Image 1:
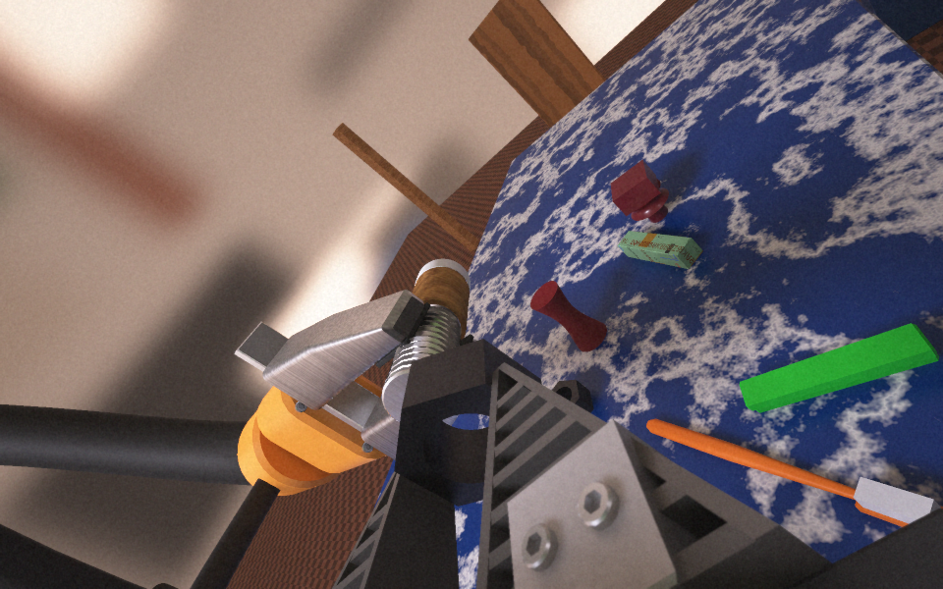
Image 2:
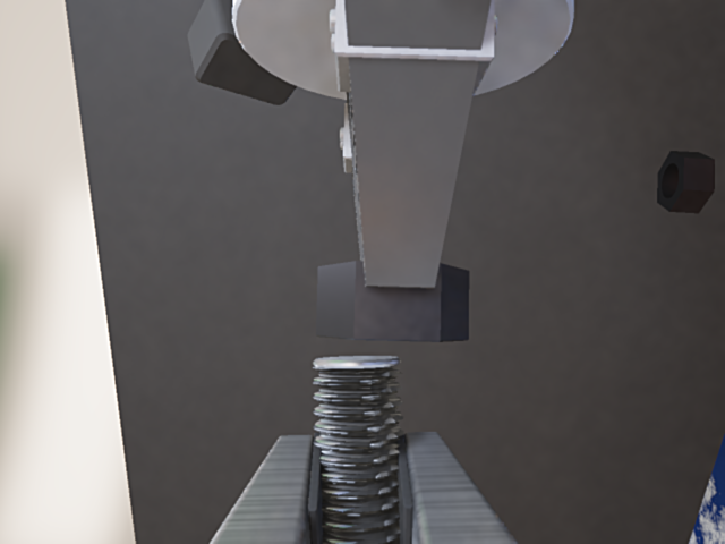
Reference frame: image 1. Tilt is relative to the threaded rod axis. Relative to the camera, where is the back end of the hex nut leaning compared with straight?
Away from the camera
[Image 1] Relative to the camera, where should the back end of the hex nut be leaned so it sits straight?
Toward the camera
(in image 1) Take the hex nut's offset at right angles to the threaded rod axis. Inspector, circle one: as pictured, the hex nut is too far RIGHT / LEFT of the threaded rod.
Right
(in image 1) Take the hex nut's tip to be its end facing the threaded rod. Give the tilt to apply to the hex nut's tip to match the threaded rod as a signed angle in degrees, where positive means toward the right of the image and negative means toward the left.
+2°
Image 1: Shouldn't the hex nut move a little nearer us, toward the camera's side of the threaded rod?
No
